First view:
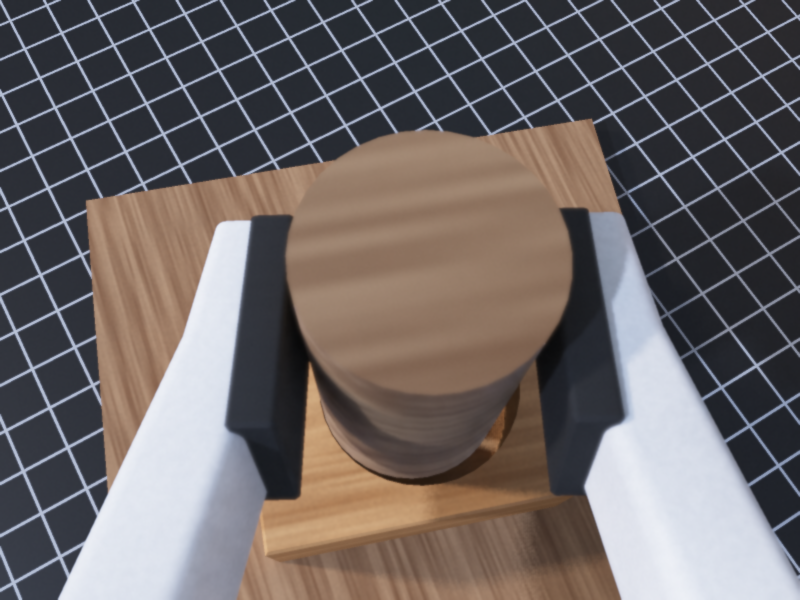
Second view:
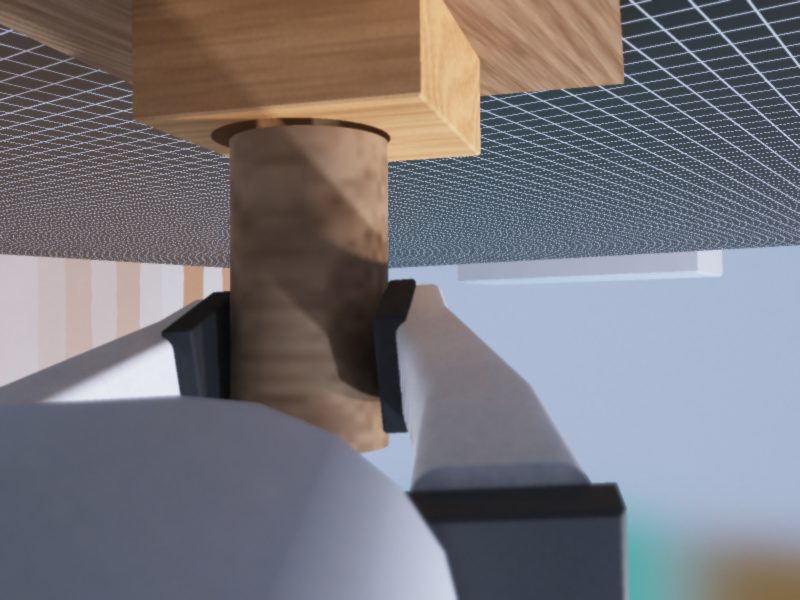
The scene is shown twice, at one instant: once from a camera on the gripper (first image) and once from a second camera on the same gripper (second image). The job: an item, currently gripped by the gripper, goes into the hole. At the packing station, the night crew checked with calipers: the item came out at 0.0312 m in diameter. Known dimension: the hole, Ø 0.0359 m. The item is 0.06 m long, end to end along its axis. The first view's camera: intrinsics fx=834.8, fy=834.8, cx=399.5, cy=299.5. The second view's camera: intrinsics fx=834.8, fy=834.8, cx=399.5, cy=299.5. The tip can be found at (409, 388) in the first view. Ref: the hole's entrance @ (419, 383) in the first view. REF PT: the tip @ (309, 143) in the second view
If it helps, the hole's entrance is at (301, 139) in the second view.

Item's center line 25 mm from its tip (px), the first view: (415, 347)
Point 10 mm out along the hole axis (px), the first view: (422, 368)
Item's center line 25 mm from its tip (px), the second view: (309, 268)
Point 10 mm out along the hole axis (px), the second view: (302, 188)
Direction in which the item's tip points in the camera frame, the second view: [-0.01, -1.00, 0.02]
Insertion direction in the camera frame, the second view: [-0.01, -1.00, 0.03]
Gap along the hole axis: 1.2 mm
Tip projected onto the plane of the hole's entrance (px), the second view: (309, 137)
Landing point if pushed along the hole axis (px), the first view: (409, 390)

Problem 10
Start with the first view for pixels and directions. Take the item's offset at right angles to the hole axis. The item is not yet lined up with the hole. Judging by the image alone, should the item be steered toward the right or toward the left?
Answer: Toward the right

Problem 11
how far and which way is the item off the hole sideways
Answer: 1.8 mm left

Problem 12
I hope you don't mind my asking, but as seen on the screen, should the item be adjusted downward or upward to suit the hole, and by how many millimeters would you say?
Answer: Upward, 1.2 mm

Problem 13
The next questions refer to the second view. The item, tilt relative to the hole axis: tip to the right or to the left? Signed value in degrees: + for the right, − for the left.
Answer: 0
